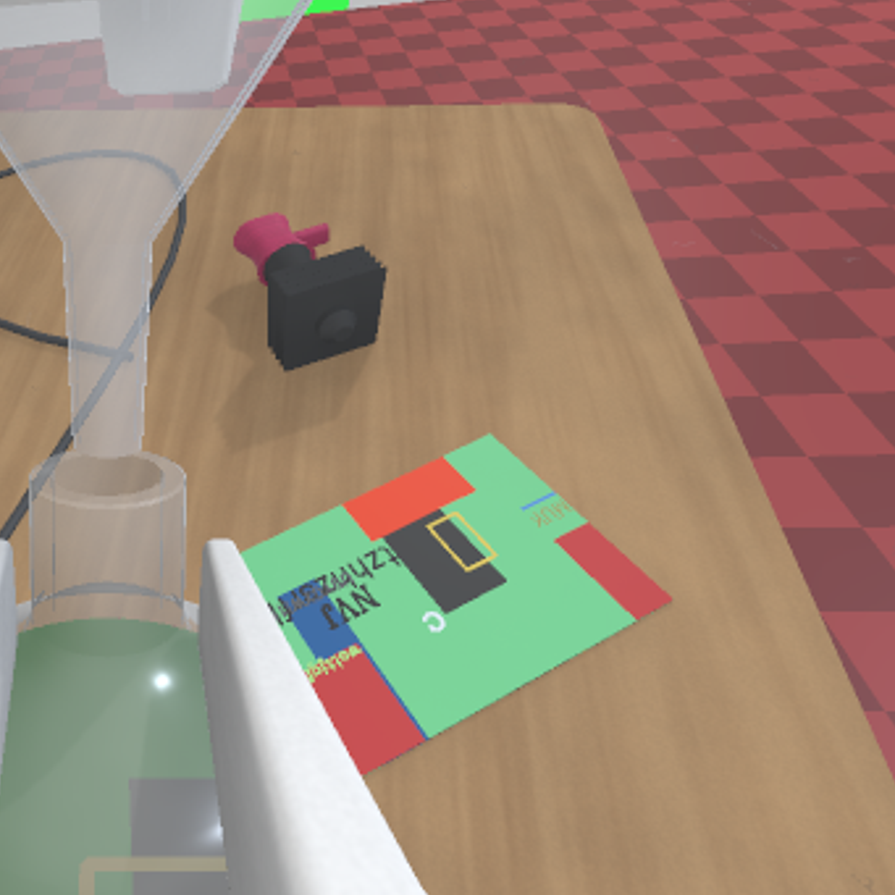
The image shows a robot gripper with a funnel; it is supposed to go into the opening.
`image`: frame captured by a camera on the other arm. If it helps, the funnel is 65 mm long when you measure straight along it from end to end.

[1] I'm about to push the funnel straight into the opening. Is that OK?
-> Yes. It's lined up and straight, so slide it straight in.
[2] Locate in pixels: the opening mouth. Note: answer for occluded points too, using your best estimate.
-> x=107, y=473
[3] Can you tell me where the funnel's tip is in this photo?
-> x=107, y=445
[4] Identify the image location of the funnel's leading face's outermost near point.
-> x=107, y=457
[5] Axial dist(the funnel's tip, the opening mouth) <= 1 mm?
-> no
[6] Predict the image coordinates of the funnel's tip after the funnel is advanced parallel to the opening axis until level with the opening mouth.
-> x=107, y=473
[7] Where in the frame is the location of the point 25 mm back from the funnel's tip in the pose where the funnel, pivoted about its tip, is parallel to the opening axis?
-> x=107, y=242
